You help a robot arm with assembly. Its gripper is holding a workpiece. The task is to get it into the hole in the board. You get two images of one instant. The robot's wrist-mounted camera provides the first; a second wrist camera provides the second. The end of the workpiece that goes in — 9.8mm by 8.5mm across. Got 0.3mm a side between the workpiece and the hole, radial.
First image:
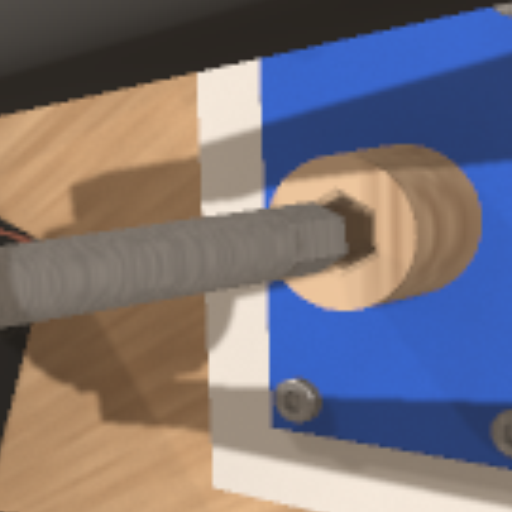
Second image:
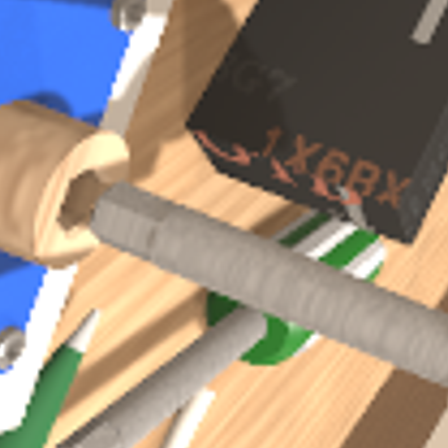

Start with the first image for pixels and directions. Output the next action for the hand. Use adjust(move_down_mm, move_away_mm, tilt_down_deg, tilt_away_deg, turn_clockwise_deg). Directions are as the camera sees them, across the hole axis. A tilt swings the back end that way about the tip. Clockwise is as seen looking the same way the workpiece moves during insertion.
adjust(0.0, -0.1, 2, -1, 6)
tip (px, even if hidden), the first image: [318, 237]
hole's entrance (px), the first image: [337, 233]
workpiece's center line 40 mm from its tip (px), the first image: [87, 273]
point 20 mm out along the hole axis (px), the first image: [229, 255]
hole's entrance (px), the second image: [84, 201]
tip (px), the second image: [106, 209]
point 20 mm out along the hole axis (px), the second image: [213, 251]
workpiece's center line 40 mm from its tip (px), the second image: [362, 315]
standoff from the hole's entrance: 3.3 mm
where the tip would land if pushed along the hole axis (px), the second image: [85, 201]
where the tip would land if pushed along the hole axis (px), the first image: [335, 233]
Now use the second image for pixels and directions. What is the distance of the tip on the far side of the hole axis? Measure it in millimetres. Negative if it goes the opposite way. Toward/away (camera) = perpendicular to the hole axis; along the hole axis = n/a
+0.2
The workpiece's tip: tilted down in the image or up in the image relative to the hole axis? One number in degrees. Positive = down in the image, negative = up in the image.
-1
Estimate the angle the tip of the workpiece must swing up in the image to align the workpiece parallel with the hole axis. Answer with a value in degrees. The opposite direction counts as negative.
-1
